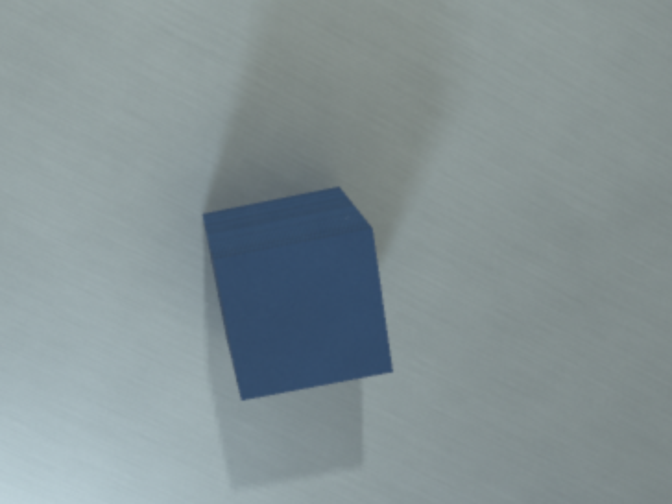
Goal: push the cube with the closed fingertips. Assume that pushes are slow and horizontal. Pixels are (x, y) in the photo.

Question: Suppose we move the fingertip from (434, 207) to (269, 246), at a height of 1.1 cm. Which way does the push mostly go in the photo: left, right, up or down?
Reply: left

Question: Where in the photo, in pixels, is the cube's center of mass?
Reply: (292, 288)

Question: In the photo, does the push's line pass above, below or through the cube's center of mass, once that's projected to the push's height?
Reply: Above it

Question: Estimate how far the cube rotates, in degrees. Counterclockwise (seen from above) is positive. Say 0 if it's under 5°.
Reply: 40
